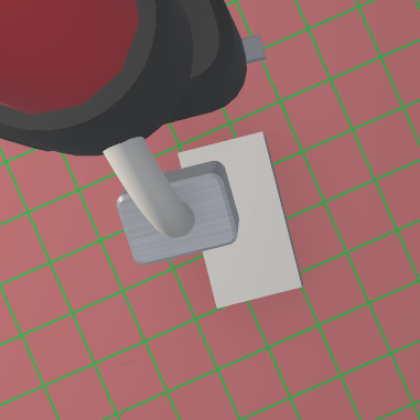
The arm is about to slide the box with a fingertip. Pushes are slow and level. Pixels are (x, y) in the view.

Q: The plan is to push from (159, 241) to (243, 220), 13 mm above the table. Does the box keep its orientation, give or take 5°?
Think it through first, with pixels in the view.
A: In the view, it goes mostly right.
The center of mass is at (242, 220).
The push's line passes through the center of mass.
Pushing right, through the center of mass, slides it with almost no turn.
Answer: Yes
